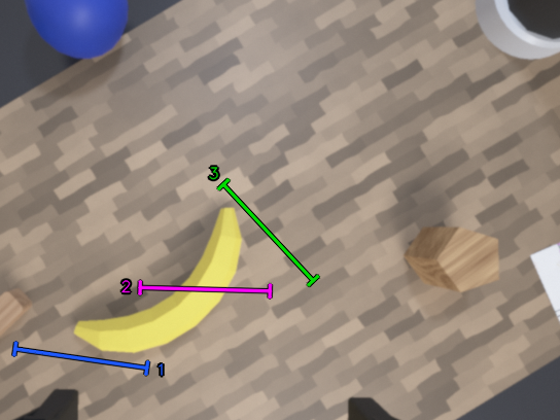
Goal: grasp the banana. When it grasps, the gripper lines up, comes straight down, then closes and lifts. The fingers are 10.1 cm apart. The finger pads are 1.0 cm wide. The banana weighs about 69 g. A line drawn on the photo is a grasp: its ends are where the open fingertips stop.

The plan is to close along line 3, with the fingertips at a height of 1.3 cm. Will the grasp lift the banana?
No
